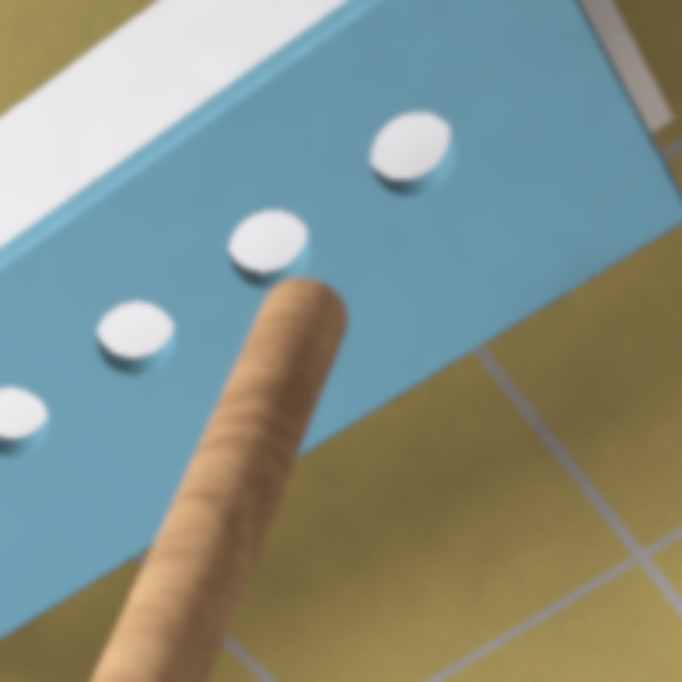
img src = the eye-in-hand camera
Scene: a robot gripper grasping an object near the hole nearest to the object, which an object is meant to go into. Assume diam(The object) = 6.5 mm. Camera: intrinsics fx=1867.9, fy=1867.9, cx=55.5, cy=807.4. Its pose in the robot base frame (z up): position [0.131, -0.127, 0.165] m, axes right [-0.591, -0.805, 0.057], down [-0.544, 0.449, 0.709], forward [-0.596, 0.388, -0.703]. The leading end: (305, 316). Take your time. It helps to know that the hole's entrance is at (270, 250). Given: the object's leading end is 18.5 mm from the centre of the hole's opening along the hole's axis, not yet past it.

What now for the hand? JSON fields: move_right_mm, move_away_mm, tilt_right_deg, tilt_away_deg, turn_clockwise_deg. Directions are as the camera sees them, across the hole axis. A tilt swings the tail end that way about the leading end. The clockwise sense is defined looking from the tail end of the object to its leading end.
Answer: {"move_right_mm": -1.6, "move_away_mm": 2.9, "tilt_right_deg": 19, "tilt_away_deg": -1, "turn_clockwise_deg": 0}
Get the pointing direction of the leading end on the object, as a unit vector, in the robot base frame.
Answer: [-0.18, -0.32, -0.93]
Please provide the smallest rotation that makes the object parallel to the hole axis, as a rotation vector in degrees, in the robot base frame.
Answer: [18, -5, -2]
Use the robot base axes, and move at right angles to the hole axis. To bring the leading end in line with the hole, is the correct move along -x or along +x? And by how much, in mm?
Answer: 2 mm -x
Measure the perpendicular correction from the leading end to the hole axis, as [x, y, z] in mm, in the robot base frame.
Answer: [-2.1, 2.5, 0.2]
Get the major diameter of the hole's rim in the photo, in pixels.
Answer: 83
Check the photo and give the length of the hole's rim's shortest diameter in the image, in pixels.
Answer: 75
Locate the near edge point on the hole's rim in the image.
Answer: (262, 212)
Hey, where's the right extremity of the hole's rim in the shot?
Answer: (310, 240)
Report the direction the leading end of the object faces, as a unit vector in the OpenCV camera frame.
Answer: [0.31, -0.70, 0.64]
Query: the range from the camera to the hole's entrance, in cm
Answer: 16.2 cm
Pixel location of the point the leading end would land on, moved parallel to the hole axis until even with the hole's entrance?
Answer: (282, 213)
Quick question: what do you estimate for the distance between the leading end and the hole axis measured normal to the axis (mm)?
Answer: 3
